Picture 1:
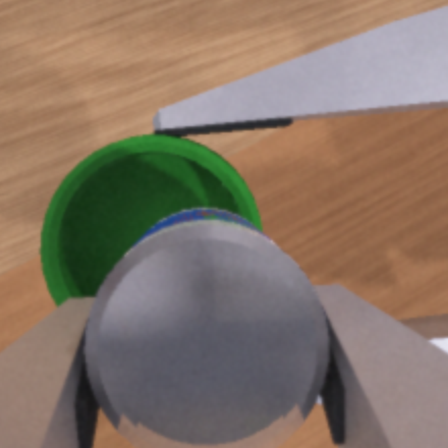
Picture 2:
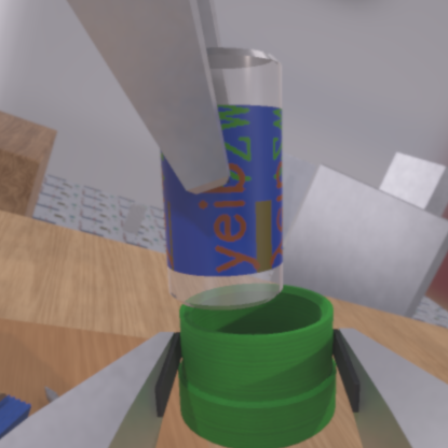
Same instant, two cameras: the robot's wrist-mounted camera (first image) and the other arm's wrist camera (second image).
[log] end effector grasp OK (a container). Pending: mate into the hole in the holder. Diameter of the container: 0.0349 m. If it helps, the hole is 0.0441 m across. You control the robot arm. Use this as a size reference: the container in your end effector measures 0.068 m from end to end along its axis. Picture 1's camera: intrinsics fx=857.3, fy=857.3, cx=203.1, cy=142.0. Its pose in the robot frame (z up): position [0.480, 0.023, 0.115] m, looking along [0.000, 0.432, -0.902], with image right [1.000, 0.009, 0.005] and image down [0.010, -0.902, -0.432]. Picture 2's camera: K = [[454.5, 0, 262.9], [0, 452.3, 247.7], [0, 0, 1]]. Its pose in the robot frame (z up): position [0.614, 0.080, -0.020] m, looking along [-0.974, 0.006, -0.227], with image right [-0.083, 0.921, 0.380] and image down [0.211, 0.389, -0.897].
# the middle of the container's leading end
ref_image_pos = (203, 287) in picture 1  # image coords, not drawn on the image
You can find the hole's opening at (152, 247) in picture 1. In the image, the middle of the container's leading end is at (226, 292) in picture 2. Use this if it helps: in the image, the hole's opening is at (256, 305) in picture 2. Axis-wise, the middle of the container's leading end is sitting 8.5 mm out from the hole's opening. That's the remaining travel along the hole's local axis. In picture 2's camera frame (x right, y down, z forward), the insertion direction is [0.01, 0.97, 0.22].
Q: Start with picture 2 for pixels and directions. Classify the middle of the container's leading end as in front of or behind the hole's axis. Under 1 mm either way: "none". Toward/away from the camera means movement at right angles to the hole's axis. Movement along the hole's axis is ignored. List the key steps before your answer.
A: Leading end at (226, 292), hole at (256, 305)
Gap along the axis ≈ 8.5 mm
Pushed straight in, it lands at (227, 318)
Its miss has a component of 11.7 px toward the viewer
Scale that way ≈ 1.1 px/mm
Offset = 11.7 / 1.1 = 10.6 mm
So: in front
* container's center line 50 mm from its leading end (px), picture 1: (206, 327)
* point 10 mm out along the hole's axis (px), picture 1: (150, 250)
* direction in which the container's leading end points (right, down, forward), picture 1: [-0.01, 0.04, 1.00]
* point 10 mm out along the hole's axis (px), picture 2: (256, 277)
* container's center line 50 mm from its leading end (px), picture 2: (220, 126)
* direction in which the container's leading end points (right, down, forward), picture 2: [0.01, 0.98, 0.22]
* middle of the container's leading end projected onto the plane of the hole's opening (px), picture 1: (203, 282)
